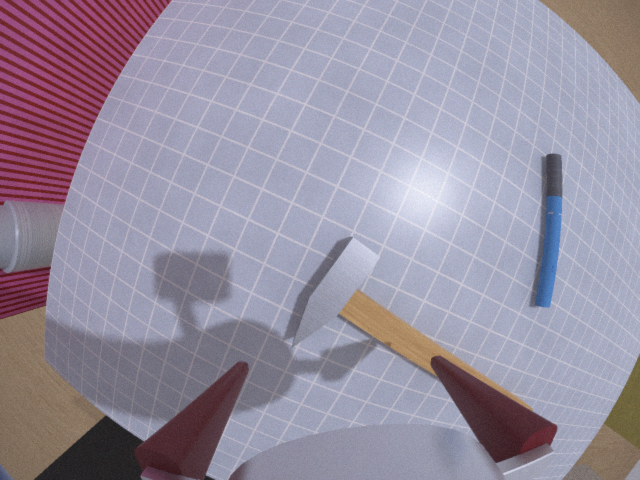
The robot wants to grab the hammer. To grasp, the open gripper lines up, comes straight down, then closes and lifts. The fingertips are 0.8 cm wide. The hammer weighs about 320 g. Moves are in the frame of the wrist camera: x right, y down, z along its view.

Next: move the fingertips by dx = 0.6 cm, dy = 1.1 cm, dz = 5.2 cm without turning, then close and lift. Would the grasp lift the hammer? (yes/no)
no
